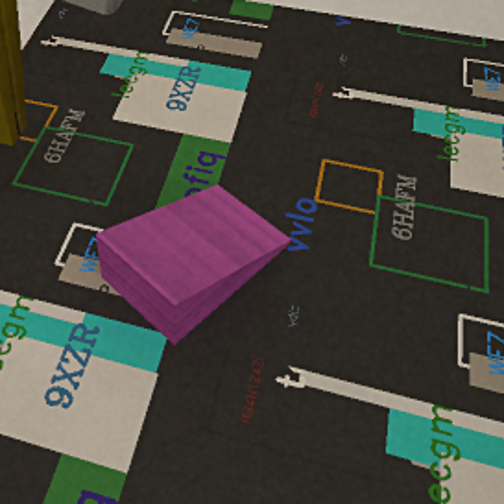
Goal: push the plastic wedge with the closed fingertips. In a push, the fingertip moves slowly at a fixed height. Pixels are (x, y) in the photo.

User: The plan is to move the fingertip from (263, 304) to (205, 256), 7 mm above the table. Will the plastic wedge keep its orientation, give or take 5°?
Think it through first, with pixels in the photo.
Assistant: In the photo, it goes mostly left.
The center of mass is at (181, 259). Projected to the push's height, it's at (181, 266).
The push's line passes above the center of mass.
Pushing left, above the center of mass, turns it counterclockwise.
Answer: No
